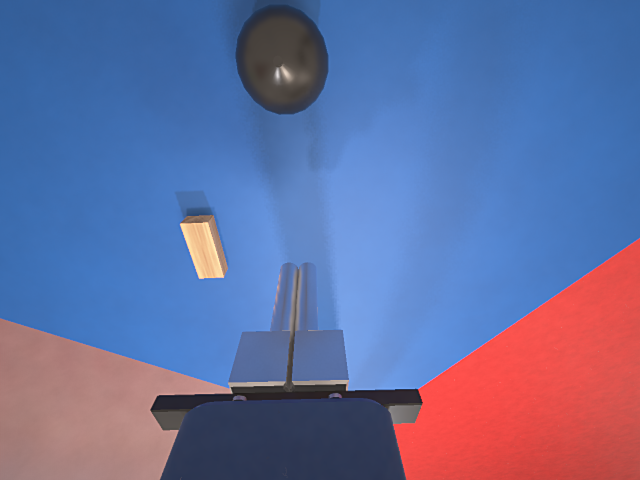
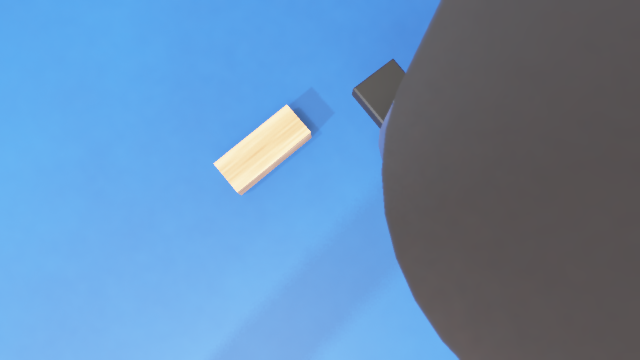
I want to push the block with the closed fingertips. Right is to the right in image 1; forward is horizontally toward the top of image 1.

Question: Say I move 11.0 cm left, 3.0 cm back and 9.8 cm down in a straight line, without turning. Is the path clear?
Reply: No
